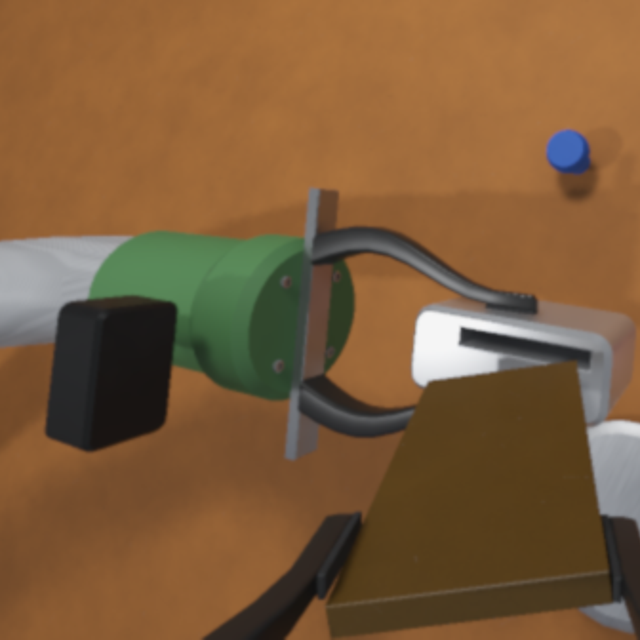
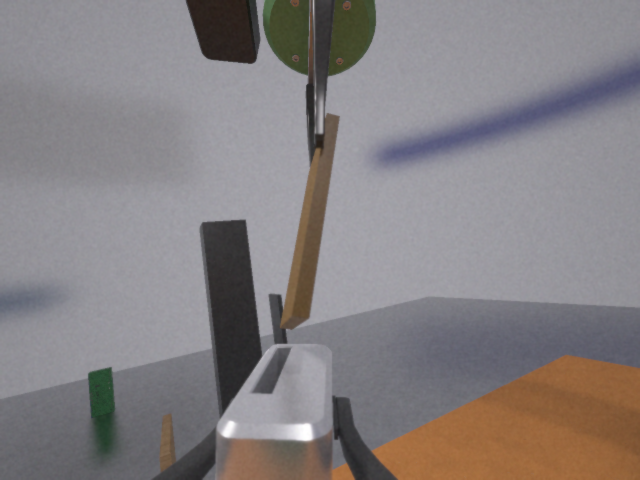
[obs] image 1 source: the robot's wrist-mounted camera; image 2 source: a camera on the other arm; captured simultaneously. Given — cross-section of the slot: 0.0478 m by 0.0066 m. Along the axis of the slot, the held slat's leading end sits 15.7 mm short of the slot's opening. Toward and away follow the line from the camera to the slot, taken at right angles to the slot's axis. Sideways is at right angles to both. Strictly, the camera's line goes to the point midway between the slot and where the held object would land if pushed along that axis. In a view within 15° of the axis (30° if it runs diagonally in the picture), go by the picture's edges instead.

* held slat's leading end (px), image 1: (503, 378)
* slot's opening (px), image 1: (522, 348)
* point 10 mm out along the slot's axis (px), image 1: (511, 354)
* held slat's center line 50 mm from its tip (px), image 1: (489, 472)
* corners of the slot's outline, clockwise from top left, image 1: (460, 326), (591, 351), (589, 371), (458, 345)
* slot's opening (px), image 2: (275, 365)
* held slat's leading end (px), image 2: (292, 324)
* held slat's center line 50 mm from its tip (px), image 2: (311, 212)
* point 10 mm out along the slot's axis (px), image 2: (275, 339)
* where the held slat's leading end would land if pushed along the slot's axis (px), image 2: (291, 365)
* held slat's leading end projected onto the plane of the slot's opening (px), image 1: (521, 367)
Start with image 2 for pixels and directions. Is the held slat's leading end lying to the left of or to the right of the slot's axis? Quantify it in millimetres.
right, 6.3 mm
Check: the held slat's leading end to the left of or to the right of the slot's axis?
right
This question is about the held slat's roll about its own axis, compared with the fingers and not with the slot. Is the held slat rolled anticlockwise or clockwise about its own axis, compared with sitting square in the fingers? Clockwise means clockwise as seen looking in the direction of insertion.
anticlockwise
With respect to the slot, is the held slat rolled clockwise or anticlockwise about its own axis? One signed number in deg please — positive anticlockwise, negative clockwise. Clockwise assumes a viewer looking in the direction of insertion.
+12
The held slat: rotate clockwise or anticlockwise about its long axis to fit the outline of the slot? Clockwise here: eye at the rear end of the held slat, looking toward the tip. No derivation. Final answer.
clockwise
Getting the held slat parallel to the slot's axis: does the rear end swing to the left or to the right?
left
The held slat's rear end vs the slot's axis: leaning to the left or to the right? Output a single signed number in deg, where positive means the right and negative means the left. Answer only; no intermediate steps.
+10
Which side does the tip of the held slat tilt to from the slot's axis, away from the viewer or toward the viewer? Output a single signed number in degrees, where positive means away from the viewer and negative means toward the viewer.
-19
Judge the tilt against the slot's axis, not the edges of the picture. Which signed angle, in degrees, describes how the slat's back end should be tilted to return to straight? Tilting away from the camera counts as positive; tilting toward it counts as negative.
-19°
